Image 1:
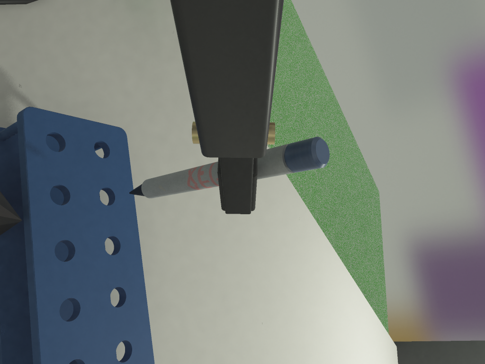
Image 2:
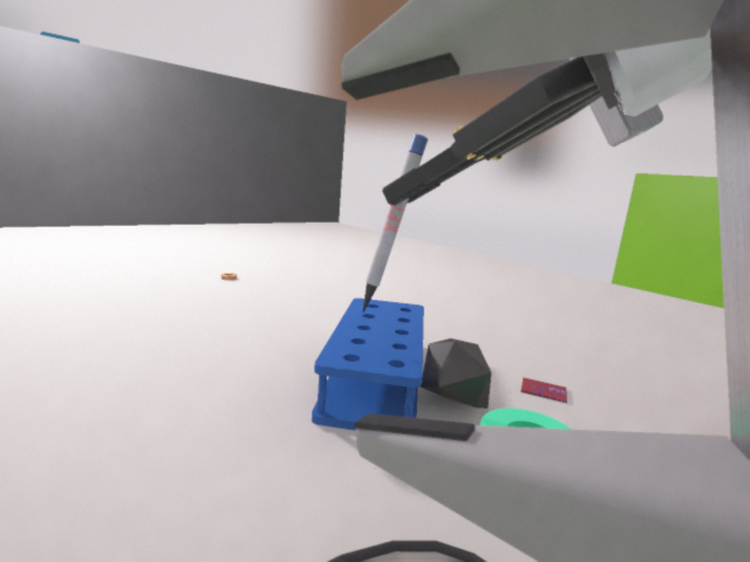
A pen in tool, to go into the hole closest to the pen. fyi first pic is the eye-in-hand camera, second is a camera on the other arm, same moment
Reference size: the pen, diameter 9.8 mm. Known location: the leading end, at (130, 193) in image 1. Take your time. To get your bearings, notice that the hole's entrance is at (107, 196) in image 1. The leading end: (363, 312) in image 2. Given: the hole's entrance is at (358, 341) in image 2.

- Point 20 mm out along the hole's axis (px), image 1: (131, 188)
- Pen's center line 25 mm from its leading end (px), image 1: (155, 187)
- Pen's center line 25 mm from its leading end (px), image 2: (374, 277)
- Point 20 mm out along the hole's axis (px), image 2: (360, 313)
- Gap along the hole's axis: 20.1 mm
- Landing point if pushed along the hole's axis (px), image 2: (360, 340)
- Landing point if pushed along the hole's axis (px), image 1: (105, 200)
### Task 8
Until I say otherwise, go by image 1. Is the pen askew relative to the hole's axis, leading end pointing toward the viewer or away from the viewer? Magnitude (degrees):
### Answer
14° away
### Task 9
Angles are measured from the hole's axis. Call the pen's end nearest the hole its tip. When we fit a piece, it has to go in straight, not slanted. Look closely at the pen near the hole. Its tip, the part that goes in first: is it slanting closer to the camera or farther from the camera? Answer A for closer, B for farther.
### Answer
B
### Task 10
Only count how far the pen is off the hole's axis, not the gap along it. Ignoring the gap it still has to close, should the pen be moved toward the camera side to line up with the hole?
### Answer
No
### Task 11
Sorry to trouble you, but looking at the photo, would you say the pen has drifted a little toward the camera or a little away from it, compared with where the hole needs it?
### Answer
toward
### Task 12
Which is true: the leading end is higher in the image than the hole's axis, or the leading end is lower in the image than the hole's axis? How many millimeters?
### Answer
2.1 mm lower
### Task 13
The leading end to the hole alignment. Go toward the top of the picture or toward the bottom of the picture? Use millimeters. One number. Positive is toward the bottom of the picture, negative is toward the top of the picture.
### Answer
-2.1
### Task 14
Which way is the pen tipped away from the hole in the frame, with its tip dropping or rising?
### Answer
rising
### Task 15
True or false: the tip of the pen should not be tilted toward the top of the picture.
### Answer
True
